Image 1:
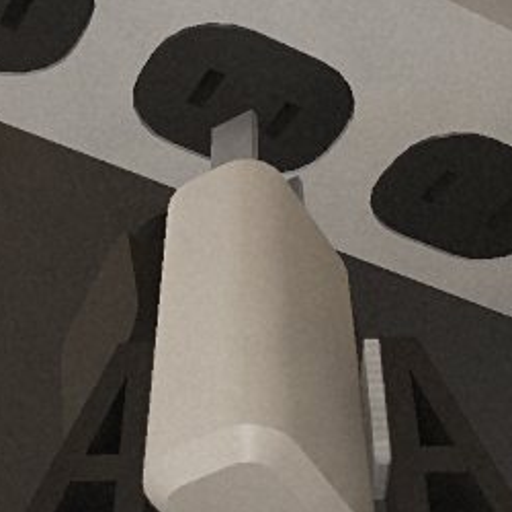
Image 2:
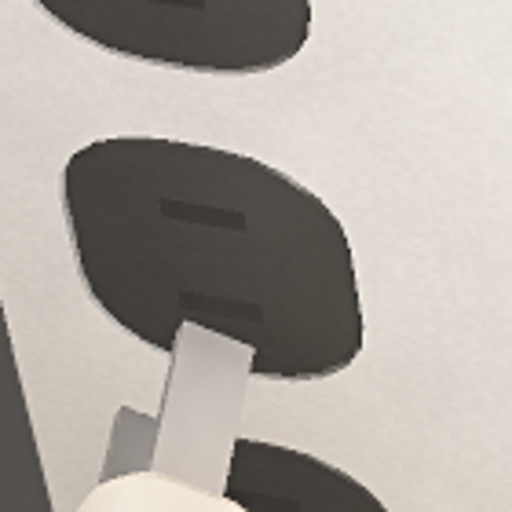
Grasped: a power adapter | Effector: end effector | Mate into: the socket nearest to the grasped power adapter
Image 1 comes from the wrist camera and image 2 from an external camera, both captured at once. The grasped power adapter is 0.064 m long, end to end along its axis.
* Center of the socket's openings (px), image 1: (244, 104)
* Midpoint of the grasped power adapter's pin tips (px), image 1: (258, 154)
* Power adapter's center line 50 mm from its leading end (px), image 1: (263, 425)
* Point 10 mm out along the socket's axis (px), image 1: (243, 153)
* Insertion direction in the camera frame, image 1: [-0.01, -0.70, 0.71]
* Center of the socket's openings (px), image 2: (212, 261)
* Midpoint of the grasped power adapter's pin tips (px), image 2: (185, 378)
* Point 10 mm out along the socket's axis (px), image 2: (171, 359)
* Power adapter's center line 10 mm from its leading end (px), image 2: (162, 476)
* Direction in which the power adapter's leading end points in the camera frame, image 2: [0.06, -0.59, 0.80]
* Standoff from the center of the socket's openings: 10 mm
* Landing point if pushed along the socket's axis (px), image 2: (226, 277)
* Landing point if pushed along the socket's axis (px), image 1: (258, 105)
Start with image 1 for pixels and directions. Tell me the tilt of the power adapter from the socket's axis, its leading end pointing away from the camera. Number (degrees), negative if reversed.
+11
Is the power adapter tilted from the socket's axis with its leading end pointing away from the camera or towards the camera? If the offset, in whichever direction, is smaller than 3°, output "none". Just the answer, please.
Away
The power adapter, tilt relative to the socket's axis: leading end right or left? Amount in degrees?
Left, 1°
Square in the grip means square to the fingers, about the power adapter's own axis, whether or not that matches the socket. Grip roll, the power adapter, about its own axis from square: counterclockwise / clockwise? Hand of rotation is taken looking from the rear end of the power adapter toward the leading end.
Counterclockwise
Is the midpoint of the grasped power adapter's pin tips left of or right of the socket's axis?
Right
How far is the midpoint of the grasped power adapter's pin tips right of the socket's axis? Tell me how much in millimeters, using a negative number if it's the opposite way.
+2
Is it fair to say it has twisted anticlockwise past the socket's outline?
No
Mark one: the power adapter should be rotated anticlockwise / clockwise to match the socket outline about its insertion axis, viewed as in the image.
anticlockwise
